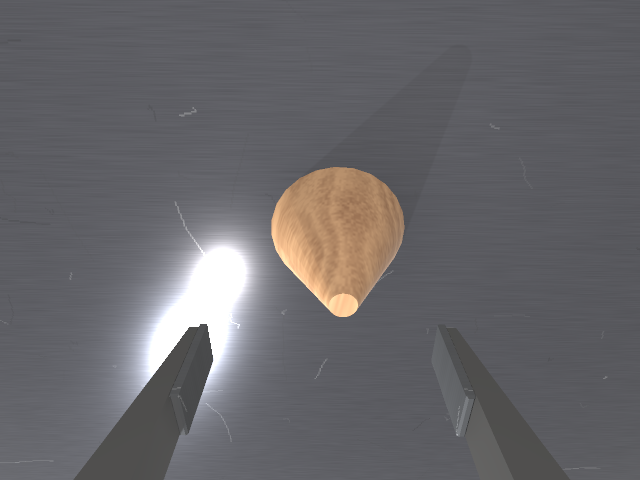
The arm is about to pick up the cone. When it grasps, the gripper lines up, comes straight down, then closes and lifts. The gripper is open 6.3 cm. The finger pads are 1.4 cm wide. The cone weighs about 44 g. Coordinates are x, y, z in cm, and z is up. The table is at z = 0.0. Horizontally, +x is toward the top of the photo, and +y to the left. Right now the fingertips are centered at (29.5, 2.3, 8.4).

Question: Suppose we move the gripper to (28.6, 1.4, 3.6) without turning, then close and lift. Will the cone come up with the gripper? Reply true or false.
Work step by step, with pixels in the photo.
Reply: Open fingertips: (268, 276) and (424, 276)
Their height above the table: 3.6 cm
Way in: clear.
The fingers overlap it by 2.2 cm from their tips.
Width at the pads: 2.9 cm
Once gripped, the pads press on it about 25° from head-on.
Weight: about 44 g
Center of mass: (338, 248), 0.2 cm horizontally from the middle of where it's gripped
The pads can hold that.
Answer: true

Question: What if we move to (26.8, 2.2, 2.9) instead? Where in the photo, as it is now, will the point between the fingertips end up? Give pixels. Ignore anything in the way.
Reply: (325, 302)

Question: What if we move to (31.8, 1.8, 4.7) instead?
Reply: (337, 214)

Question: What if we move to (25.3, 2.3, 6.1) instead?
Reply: (322, 382)

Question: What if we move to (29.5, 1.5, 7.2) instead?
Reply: (349, 315)

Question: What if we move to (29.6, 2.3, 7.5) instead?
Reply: (322, 317)

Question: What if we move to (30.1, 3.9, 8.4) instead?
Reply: (263, 323)

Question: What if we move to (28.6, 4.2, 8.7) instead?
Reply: (256, 373)
